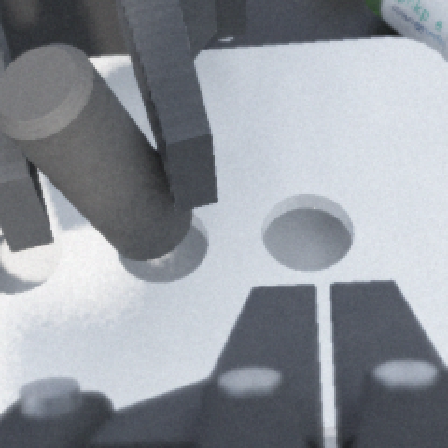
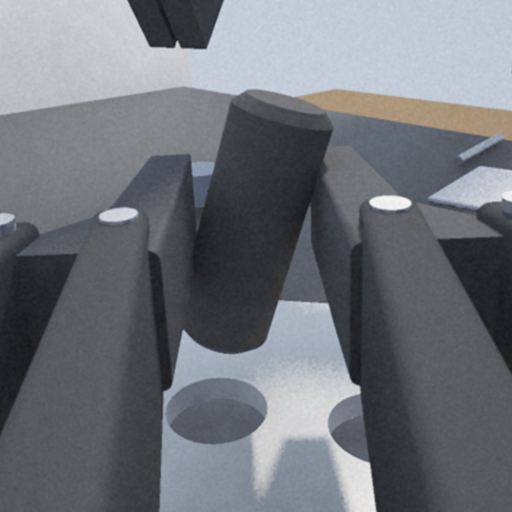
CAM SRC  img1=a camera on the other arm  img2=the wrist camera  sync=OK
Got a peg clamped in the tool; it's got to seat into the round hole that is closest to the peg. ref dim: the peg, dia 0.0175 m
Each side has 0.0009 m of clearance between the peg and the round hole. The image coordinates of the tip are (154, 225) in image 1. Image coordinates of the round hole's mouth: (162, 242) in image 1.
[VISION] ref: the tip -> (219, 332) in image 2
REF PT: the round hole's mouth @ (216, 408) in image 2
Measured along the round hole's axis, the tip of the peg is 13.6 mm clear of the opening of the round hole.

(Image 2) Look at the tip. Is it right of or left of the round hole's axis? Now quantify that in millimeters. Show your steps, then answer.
Tip at (219, 332), round hole at (216, 408)
Gap along the axis ≈ 13.6 mm
Pushed straight in, it lands at (223, 393)
Its miss has a component of 8.3 px right
Scale that way ≈ 5.22 px/mm
Offset = 8.3 / 5.22 = 1.6 mm
So: 1.6 mm right
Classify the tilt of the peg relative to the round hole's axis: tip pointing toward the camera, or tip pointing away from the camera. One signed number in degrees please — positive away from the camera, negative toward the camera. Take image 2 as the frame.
2
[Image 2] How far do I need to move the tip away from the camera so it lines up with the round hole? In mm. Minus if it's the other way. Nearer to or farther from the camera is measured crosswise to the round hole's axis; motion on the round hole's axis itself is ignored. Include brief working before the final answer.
Image 2: tip at (219, 332), round hole at (216, 408)
Image 1: tip at (154, 225), round hole at (162, 242)
Let g be the gap along the axis, d the offset away from image 2's camera, and s the offset to the right in image 2
s ≈ 1.6 mm
In image 2 it looks 13.5 mm out along the axis: 0.79 g + 0.61 d = 13.5
In image 1 it looks 3.6 mm out along the axis: 0.55 g - 0.82 d - 0.13 s = 3.6
Solving: g = 13.6 mm, d = 4.5 mm
So: -4.5
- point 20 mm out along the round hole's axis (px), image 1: (151, 184)
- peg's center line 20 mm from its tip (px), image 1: (108, 170)
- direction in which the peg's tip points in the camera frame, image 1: [0.29, 0.36, 0.89]
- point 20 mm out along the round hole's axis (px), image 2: (209, 314)
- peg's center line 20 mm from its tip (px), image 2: (246, 237)
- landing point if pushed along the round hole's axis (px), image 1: (161, 262)
